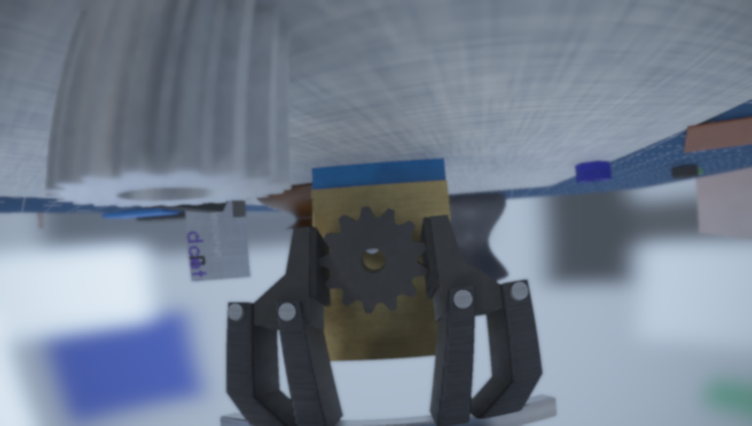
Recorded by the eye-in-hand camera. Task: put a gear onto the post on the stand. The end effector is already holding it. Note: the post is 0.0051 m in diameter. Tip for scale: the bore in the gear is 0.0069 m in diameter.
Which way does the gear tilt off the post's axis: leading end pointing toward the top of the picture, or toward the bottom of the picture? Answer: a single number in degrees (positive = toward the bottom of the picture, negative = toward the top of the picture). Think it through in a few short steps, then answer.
Leading end at (374, 257)
10 mm back along its center line: (372, 262)
If it were straight, that would be at (372, 262)
The difference has a component of 0.1 px toward the bottom of the picture
At about 3.73 px/mm, that's 0.1 / 3.73 = 0.0 mm
Its rear end leans asin(0.0 / 10) = 0° that way
=> 0
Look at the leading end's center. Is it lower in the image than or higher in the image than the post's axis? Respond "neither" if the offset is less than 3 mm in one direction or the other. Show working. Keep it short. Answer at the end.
Leading end at (374, 257), post at (371, 245)
Gap along the axis ≈ 0.3 mm
Pushed straight on, it lands at (374, 257)
Its miss has a component of 12.6 px toward the bottom of the picture
Scale that way ≈ 3.34 px/mm
Offset = 12.6 / 3.34 = 3.8 mm
=> lower
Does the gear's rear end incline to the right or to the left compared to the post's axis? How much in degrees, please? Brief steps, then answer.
Leading end at (374, 257)
10 mm back along its center line: (372, 262)
If it were straight, that would be at (372, 262)
The difference has a component of 0.3 px to the left
At about 3.77 px/mm, that's 0.3 / 3.77 = 0.1 mm
Its rear end leans asin(0.1 / 10) = 1° that way, so its leading end points to the right
=> left, 1°
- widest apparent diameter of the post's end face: 10 px
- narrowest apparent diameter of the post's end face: 10 px
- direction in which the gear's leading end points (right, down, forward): [0.05, 0.02, 1.00]
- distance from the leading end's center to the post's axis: 3.9 mm
